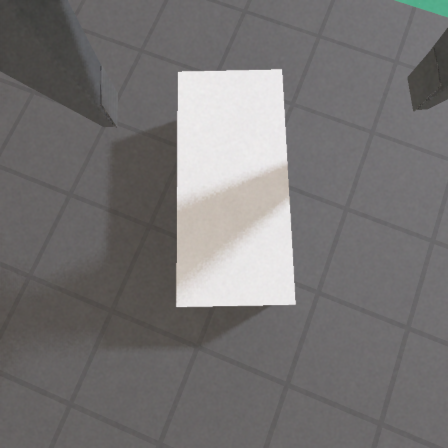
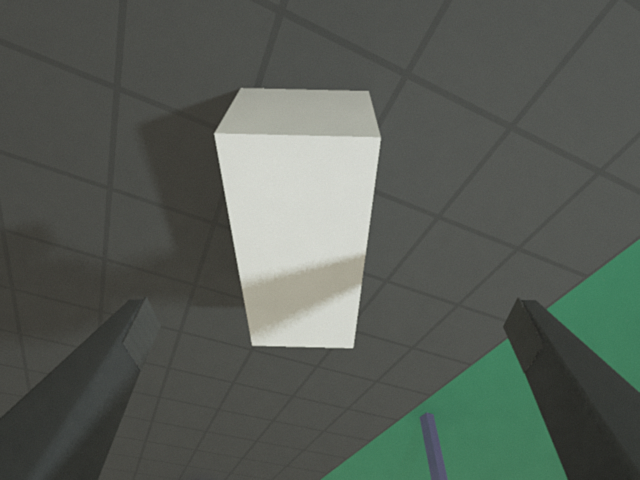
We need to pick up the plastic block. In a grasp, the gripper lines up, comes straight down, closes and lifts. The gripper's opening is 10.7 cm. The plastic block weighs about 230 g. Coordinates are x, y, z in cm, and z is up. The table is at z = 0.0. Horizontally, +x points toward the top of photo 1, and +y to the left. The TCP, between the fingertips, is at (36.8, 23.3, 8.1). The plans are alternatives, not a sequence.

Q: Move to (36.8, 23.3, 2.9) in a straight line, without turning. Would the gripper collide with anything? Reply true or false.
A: false

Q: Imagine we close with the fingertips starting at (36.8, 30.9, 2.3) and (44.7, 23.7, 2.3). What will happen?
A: A finger catches its edge, and pushes it aside.

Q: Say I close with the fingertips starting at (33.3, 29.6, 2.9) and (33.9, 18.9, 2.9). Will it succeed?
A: Yes

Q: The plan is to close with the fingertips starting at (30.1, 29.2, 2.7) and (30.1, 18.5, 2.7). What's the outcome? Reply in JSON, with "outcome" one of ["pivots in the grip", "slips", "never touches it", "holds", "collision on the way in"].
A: {"outcome": "holds"}

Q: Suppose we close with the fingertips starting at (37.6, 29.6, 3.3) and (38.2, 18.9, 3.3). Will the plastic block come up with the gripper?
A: Yes.

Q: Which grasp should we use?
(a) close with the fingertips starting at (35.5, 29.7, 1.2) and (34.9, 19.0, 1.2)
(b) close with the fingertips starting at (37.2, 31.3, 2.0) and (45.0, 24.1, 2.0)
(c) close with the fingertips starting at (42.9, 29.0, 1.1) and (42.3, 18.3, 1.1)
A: (a)

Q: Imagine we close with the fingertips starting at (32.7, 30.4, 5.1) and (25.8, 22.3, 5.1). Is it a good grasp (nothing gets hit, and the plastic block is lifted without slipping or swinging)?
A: No.

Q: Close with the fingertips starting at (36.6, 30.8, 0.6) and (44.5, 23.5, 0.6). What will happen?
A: It slips out as the fingers close.

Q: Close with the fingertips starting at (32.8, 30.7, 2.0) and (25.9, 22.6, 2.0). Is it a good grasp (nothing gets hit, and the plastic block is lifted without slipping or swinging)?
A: No.

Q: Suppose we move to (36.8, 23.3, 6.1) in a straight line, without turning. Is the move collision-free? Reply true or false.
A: true

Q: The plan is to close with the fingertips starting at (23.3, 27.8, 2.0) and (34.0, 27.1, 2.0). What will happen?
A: A finger hits the plastic block on the way in.

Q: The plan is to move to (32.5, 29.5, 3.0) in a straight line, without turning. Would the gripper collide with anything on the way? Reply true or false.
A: true

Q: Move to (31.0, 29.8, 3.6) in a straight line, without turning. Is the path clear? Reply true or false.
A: false

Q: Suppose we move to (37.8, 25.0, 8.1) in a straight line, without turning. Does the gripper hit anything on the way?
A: No
